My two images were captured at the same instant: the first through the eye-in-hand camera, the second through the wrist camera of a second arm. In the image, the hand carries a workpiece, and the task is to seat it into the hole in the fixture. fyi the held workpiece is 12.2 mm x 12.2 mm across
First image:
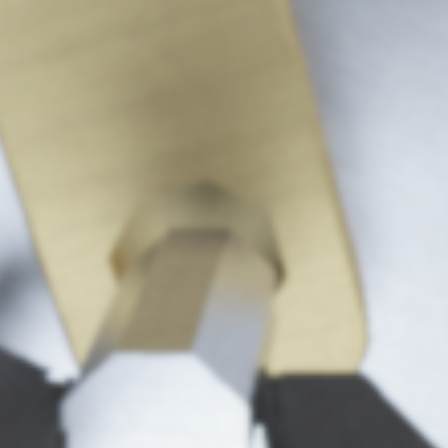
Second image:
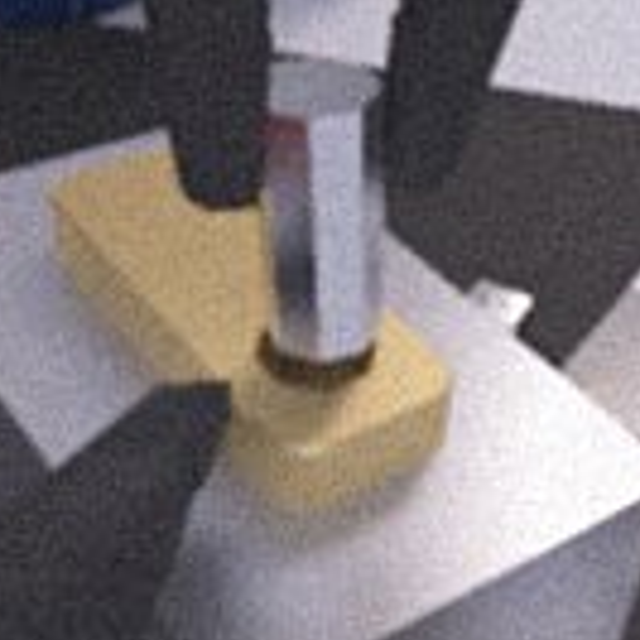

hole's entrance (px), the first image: (197, 267)
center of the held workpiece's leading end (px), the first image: (200, 301)
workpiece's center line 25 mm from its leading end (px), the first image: (162, 417)
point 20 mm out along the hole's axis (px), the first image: (188, 358)
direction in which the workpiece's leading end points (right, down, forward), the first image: [0.18, -0.40, 0.90]
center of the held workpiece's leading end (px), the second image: (324, 324)
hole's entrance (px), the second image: (315, 349)
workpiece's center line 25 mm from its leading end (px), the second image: (315, 126)
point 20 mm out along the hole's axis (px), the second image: (323, 204)
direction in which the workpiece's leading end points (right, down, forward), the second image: [0.00, 0.73, 0.68]
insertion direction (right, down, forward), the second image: [-0.08, 0.72, 0.69]
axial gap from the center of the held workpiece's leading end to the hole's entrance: 5 mm
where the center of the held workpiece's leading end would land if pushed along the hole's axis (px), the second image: (322, 356)
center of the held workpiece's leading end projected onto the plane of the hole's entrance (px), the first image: (201, 281)

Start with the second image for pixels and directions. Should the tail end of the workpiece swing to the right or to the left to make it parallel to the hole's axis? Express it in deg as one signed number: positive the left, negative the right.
-4

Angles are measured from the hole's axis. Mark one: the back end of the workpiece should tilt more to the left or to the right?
right

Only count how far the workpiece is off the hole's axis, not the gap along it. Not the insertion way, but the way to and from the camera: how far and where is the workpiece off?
1 mm too close to the camera

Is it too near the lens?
Yes

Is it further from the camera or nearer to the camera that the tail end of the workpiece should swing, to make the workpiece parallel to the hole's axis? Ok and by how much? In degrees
0°

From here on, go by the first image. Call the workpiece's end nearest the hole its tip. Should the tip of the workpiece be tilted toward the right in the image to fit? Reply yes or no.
no

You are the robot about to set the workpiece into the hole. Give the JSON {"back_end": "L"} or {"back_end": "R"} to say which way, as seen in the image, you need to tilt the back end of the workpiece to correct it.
{"back_end": "R"}
